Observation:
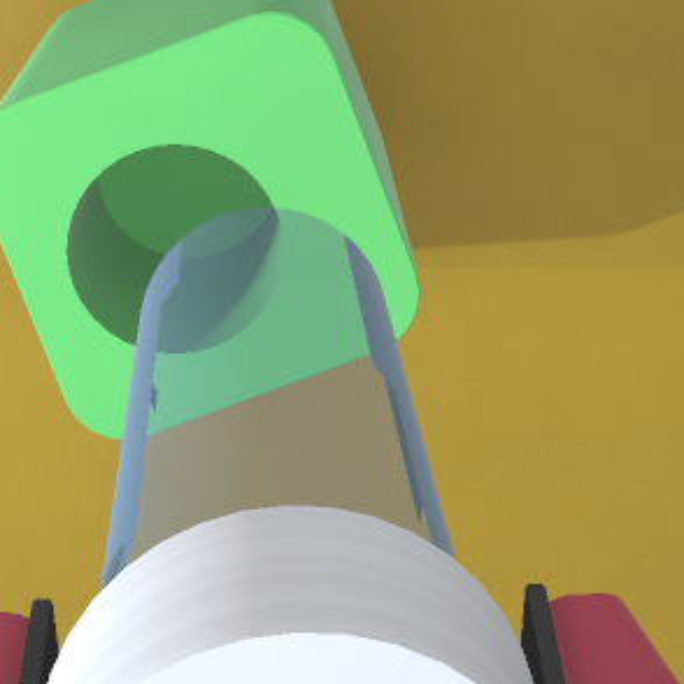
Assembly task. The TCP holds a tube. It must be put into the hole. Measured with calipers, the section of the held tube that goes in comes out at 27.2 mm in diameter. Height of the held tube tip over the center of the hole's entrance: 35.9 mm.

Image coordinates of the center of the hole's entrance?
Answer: (175, 249)
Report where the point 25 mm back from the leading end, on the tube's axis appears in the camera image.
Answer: (271, 446)
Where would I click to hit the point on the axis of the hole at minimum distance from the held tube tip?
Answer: (152, 381)
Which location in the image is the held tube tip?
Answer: (264, 324)
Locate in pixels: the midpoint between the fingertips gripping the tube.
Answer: (291, 672)
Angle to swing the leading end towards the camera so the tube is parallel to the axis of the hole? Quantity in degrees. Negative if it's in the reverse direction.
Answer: 1
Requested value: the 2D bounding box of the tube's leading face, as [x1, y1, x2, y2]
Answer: [152, 216, 374, 430]
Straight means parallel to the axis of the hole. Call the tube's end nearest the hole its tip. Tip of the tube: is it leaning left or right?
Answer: Left.
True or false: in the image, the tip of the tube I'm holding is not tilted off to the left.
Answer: False
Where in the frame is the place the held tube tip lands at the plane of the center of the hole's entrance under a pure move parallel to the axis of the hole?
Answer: (265, 203)
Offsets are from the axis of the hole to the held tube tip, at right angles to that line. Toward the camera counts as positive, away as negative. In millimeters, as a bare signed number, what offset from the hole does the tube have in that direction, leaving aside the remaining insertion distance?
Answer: 7.6
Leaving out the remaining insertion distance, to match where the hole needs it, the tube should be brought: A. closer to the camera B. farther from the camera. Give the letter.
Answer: B
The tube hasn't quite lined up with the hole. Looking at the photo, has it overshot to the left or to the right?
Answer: It has overshot to the right.
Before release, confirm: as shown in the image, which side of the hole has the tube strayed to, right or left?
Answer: Right
